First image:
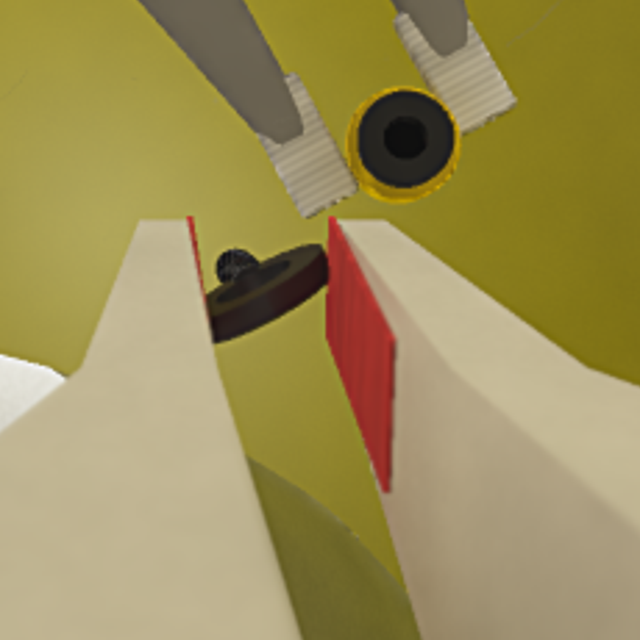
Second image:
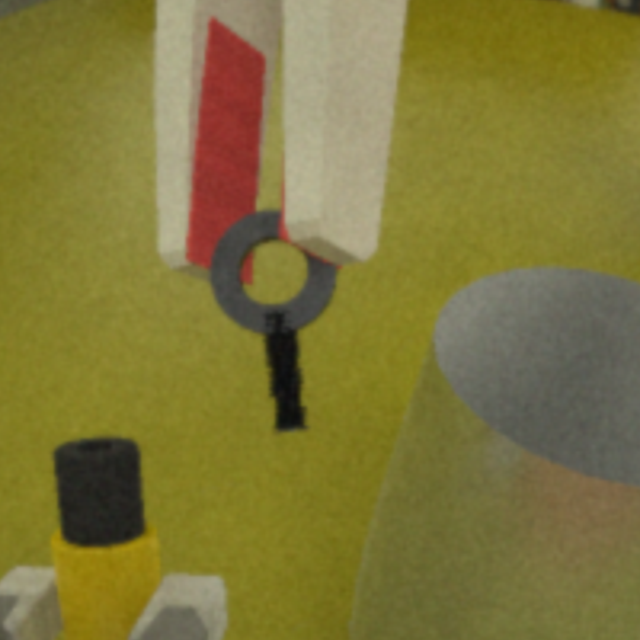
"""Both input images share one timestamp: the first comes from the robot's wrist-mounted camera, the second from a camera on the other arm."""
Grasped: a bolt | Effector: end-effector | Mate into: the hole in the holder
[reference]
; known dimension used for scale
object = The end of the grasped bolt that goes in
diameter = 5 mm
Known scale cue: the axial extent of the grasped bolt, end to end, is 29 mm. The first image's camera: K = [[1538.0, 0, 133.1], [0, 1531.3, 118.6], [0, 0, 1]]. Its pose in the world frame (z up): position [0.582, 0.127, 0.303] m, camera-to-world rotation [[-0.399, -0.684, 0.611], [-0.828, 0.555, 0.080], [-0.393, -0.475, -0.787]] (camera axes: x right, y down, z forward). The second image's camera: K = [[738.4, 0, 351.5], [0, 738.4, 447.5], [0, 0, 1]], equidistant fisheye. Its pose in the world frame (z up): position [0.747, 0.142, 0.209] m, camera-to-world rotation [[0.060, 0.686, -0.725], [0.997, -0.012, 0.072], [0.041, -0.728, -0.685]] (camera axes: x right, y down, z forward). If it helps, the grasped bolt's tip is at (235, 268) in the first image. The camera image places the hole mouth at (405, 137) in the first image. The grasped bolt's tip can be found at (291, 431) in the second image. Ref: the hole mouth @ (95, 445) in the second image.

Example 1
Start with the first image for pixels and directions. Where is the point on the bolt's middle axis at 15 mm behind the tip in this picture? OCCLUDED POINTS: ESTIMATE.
(252, 286)

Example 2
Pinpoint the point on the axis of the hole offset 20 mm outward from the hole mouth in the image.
(411, 126)

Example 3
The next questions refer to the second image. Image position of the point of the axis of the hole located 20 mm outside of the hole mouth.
(88, 289)

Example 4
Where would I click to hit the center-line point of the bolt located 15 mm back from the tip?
(278, 315)

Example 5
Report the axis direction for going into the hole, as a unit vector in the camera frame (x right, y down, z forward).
[-0.01, 0.97, 0.23]

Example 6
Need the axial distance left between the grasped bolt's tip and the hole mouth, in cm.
0.12

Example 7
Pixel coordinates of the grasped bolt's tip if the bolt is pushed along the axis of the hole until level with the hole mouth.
(291, 440)

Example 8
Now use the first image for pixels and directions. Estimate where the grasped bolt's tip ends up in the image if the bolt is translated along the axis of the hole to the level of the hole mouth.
(236, 268)

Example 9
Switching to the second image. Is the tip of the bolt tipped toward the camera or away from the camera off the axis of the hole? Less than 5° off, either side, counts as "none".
toward

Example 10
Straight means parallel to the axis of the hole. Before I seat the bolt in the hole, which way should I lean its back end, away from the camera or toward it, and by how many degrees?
Toward the camera, by 12 degrees.

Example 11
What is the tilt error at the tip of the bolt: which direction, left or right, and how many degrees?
Right, 4°

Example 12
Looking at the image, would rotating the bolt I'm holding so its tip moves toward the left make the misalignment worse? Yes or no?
No

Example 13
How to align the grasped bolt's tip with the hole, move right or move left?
left

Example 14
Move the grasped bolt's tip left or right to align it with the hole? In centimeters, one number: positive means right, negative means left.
-2.54

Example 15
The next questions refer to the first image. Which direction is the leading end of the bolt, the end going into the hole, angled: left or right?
left

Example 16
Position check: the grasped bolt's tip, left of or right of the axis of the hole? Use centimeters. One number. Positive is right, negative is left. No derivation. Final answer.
-2.01

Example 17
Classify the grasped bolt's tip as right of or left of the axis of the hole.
left
